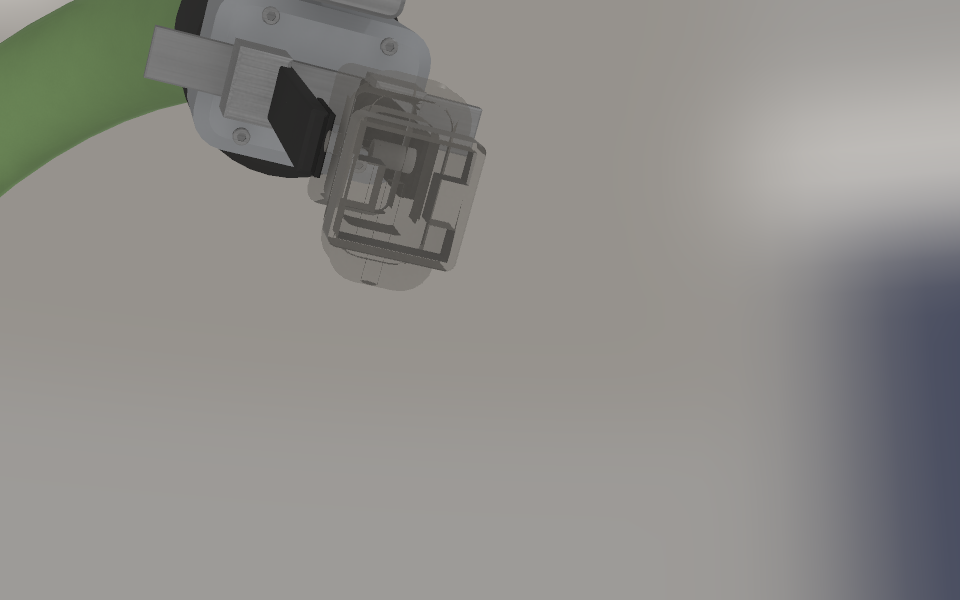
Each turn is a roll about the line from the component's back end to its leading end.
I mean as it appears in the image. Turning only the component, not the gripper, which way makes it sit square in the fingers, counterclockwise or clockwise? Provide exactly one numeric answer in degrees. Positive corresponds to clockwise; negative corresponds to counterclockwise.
0
